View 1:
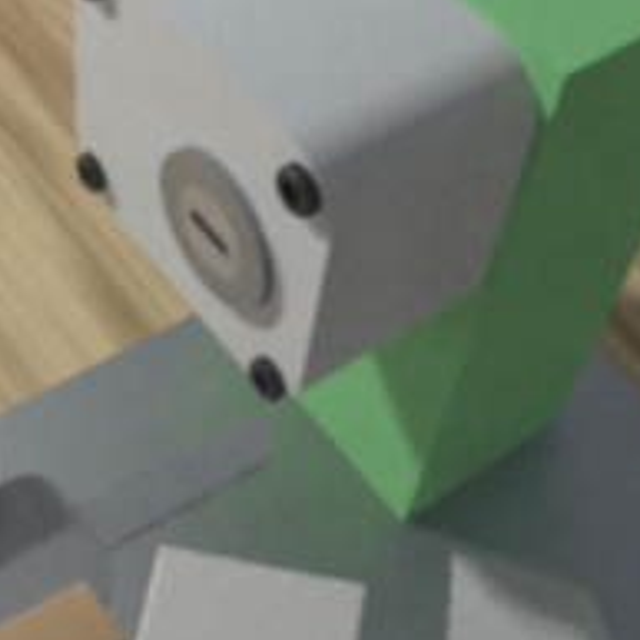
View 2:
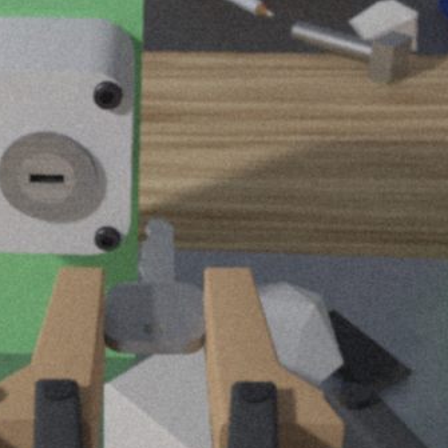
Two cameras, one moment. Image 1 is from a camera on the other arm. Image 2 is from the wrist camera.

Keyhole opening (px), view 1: (209, 232)
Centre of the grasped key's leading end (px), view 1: (265, 429)
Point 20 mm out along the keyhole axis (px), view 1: (80, 298)
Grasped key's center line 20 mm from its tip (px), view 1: (129, 504)
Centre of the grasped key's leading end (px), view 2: (156, 222)
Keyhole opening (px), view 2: (46, 178)
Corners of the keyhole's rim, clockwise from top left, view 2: (29, 173), (63, 174), (64, 183), (29, 182)
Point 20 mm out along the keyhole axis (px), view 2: (37, 224)
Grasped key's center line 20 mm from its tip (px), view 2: (155, 271)
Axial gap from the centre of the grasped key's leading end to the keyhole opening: 9.5 mm
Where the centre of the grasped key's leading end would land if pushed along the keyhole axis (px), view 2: (156, 201)
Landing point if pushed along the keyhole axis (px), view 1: (325, 394)

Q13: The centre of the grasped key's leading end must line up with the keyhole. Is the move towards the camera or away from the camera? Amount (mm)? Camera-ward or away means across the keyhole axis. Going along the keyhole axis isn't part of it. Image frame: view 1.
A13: 7.5 mm away

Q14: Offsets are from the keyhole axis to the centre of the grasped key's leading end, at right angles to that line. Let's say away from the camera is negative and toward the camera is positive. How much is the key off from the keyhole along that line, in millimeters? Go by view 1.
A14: +7.5 mm

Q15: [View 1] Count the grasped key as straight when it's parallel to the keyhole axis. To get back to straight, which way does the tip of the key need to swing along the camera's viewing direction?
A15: Toward the camera

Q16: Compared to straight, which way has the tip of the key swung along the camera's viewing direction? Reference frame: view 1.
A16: Away from the camera

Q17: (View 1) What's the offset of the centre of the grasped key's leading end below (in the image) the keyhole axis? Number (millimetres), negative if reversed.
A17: 25.5

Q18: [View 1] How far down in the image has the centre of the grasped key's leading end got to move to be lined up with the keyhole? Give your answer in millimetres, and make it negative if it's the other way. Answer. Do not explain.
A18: -25.5

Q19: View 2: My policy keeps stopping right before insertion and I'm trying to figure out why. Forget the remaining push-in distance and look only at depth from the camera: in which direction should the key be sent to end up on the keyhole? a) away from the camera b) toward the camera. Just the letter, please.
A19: b
